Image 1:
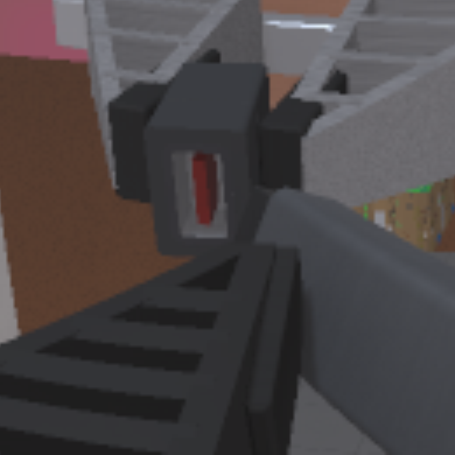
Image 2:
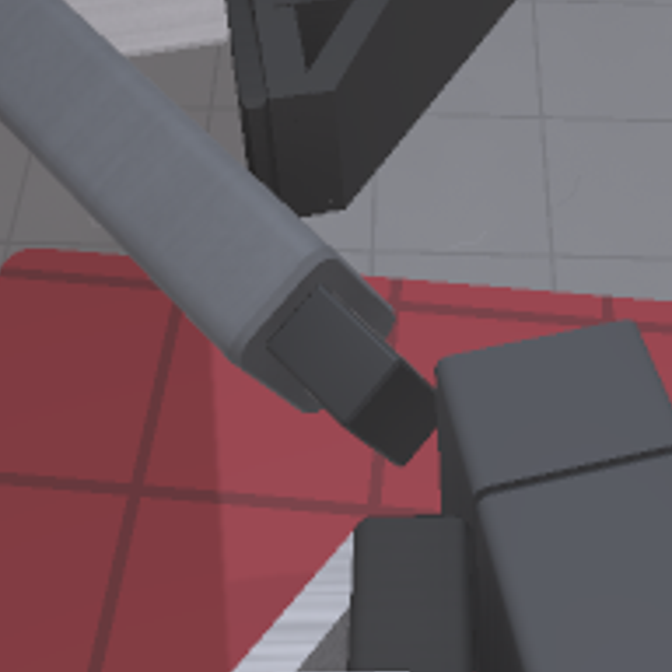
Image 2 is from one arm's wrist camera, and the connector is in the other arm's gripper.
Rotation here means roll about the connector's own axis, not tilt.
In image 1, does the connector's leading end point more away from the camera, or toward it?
away
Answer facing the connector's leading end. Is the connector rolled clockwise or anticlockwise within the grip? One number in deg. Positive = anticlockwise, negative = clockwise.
23.5
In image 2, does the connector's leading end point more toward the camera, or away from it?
toward
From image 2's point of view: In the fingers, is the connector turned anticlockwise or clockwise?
anticlockwise
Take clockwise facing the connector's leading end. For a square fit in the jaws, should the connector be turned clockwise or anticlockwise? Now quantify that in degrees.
23.5 deg clockwise
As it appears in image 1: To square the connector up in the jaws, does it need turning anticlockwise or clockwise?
anticlockwise
